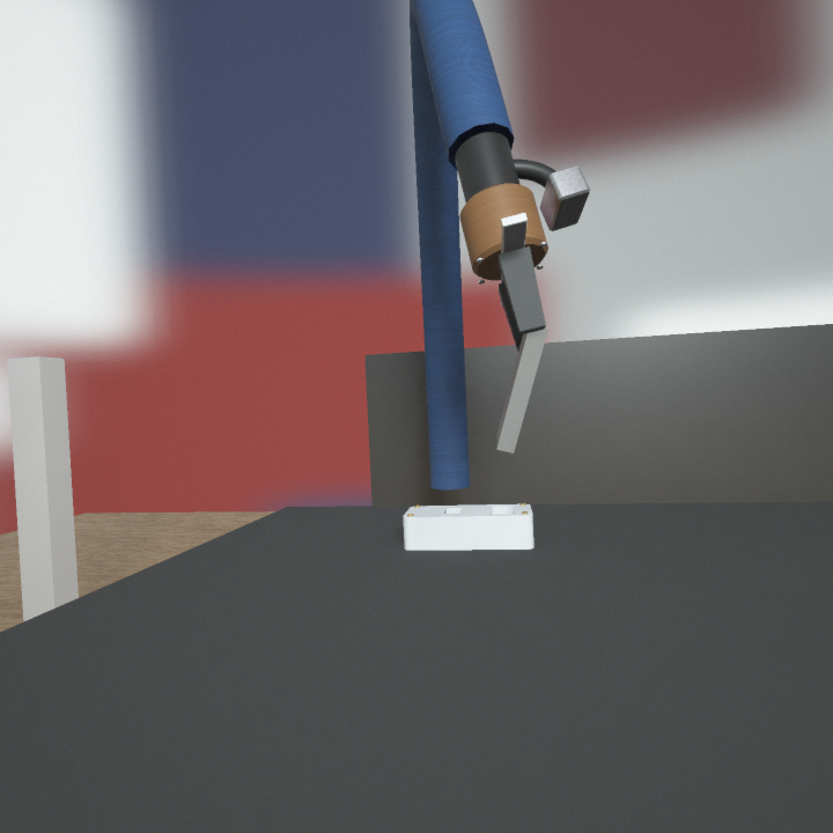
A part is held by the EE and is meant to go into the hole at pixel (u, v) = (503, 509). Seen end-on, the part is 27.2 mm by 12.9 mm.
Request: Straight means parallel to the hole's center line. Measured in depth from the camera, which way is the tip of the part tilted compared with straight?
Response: Away from the camera

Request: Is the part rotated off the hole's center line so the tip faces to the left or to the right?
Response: left

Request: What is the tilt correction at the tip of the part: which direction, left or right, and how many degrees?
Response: Right, 16°
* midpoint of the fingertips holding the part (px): (531, 340)
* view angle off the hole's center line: 79°

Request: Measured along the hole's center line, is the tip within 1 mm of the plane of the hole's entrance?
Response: no

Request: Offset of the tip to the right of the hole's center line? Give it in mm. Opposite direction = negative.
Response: 3.6

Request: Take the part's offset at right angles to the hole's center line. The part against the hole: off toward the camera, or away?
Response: away

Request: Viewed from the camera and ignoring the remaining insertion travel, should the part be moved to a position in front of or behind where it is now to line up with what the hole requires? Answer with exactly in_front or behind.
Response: in_front
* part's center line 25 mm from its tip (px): (513, 414)
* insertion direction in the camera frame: [0.05, 1.00, 0.02]
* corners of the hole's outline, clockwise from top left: (492, 506), (514, 505), (515, 513), (491, 514)
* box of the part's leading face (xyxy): [496, 434, 513, 453]
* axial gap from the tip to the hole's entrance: 47.4 mm
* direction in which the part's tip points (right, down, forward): [-0.18, 0.90, 0.39]
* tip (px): (505, 443)
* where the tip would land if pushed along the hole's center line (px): (507, 505)
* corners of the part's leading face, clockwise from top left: (496, 434), (512, 438), (513, 453), (496, 449)
